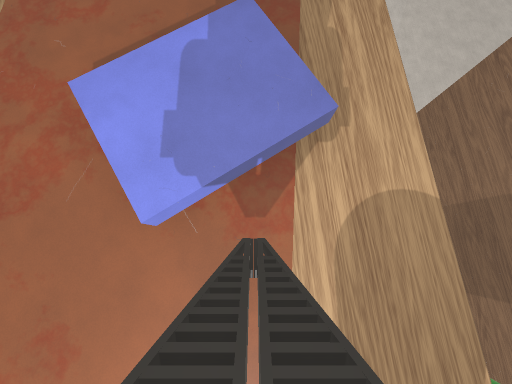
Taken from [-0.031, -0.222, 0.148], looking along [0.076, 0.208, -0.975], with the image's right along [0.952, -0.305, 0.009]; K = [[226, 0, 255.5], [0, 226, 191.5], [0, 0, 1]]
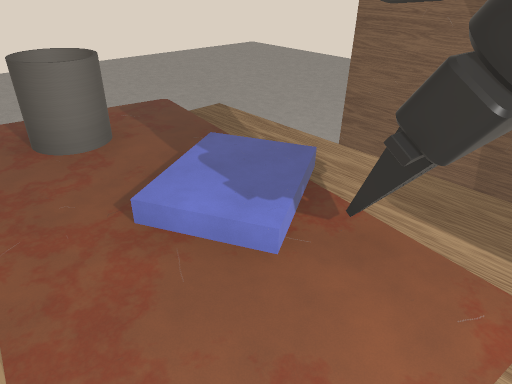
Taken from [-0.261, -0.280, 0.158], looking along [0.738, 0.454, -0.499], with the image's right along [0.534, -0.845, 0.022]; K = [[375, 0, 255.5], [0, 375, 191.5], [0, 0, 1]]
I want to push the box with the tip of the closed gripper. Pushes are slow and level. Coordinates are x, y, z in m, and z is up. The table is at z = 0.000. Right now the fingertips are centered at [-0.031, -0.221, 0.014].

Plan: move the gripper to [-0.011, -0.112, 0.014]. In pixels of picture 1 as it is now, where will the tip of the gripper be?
[233, 77]

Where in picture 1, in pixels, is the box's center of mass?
[205, 103]

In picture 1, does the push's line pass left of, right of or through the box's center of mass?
Right of it

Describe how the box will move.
It slides, and turns counterclockwise by about 25° (seen from above).

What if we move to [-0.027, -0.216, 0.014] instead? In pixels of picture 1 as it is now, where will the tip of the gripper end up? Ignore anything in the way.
[257, 230]

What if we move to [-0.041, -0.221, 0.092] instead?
[215, 253]

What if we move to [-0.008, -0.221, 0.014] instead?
[291, 229]

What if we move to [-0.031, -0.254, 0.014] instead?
[271, 299]
